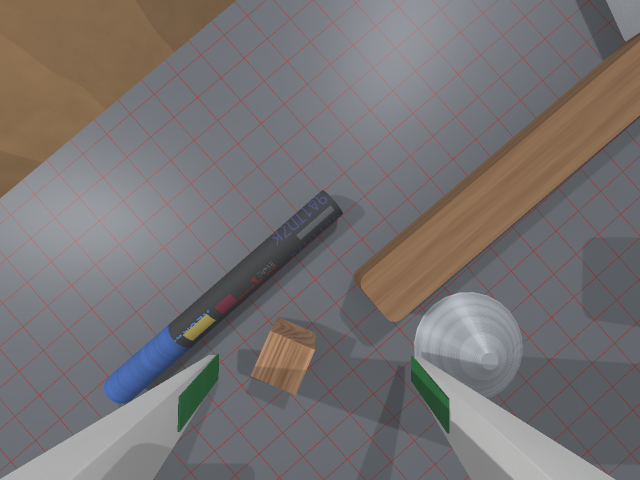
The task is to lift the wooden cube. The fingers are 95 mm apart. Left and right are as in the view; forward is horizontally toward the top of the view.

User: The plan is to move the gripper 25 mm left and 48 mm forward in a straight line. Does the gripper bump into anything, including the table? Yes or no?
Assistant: Yes
